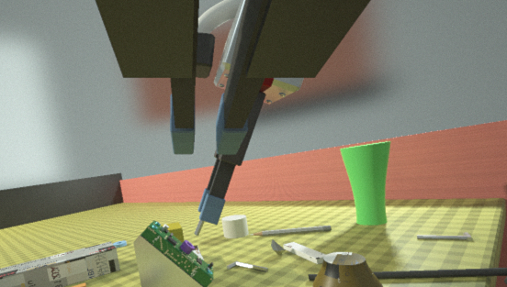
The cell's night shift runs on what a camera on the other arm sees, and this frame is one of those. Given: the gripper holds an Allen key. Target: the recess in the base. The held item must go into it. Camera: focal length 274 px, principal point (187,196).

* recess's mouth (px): (189,244)
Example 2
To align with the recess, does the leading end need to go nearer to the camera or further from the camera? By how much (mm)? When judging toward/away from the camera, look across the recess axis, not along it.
Hard to tell from this view: probably between 13.0 mm nearer and 2.0 mm further. A closer look or another angle would help.
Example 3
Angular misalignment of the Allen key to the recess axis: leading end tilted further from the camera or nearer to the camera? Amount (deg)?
Unclear from this view: probably between 27 degrees nearer and 17 degrees further. A closer look or another angle would help.
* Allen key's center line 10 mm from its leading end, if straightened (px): (203,226)
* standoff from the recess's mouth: 11.3 mm
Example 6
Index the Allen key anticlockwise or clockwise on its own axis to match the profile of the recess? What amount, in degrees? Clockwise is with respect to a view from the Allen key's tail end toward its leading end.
Unclear from this view: somewhere between 67 degrees clockwise and 16 degrees anticlockwise. I'd look again from closer, or from another side.
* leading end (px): (196,234)
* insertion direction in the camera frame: [-0.63, 0.76, 0.14]
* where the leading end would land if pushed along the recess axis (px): (188,243)
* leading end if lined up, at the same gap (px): (197,235)
